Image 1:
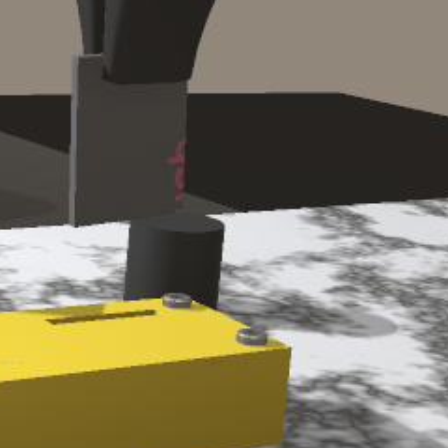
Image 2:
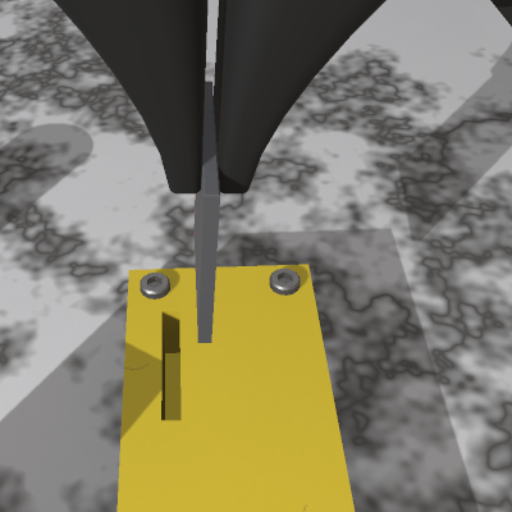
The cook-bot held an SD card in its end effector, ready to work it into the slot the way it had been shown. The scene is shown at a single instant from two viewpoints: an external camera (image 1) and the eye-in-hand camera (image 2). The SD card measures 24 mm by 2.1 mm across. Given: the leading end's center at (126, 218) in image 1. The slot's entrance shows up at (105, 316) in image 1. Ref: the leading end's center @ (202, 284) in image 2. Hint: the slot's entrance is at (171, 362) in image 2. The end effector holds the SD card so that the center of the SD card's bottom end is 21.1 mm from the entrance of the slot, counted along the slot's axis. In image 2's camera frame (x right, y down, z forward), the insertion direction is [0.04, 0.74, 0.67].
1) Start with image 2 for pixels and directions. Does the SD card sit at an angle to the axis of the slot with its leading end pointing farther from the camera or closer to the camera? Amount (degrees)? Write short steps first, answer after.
If it were straight, the SD card would be seen about 44° from end-on
It's seen about 40° from end-on
Its tail end leans 44 - 40 = 4° closer to the camera, so its leading end points farther from the camera
=> 4° farther

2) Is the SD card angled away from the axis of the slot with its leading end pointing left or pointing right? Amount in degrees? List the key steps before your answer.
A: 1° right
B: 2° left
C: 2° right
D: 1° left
Leading end at (202, 284)
30 mm back along its center line: (207, 145)
If it were straight, that would be at (199, 134)
The difference has a component of 7.8 px right
At about 7.22 px/mm, that's 7.8 / 7.22 = 1.1 mm
Its tail end leans asin(1.1 / 30) = 2° that way, so its leading end points left
=> B

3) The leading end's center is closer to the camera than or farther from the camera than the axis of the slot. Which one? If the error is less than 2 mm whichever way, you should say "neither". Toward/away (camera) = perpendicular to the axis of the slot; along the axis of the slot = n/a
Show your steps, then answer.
Image 2: leading end at (202, 284), slot at (171, 362)
Image 1: leading end at (126, 218), slot at (105, 316)
Let g be the gap along the axis, d the offset away from image 2's camera, and s the offset to the right in image 2
s ≈ 6.0 mm
In image 2 it looks 12.4 mm out along the axis: 0.63 g + 0.78 d - 0.03 s = 12.4
In image 1 it looks 18.8 mm out along the axis: 0.96 g + 0.15 d - 0.23 s = 18.8
Solving: g = 21.2 mm, d = -1.0 mm
=> neither
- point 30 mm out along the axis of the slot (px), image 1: (117, 166)
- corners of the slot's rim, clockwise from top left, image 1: (44, 319), (154, 309), (163, 314), (52, 324)
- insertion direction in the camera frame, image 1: [-0.09, 0.98, 0.19]
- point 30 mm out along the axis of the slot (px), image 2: (163, 242)
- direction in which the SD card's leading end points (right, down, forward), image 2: [0.01, 0.68, 0.73]
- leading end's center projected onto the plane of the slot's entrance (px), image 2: (203, 364)
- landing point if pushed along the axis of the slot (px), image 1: (117, 325)

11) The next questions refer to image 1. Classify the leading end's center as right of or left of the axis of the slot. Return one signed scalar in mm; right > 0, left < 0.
2.6

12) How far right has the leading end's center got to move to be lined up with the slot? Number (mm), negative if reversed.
-2.6

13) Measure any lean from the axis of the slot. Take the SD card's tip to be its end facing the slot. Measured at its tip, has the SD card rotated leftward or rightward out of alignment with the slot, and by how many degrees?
Rightward, 3°
